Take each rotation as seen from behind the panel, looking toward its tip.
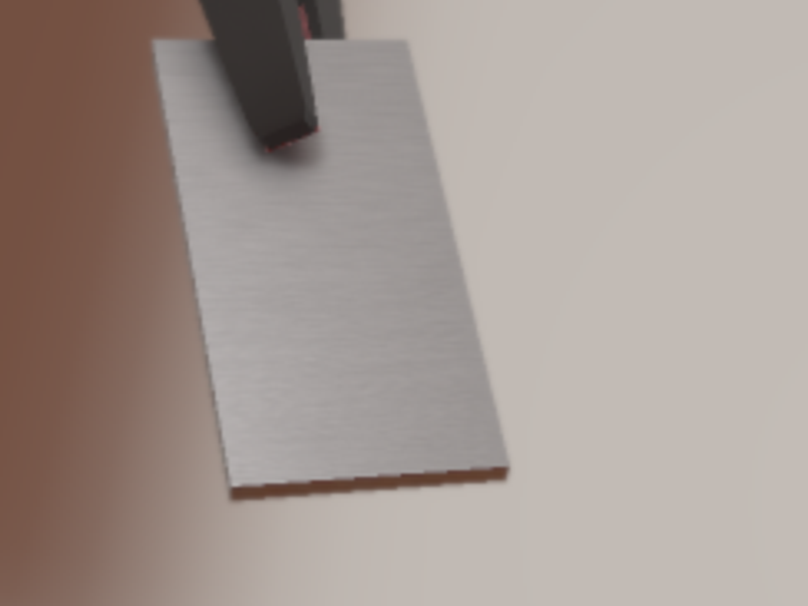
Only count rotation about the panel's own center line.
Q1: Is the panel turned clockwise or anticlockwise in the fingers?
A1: anticlockwise
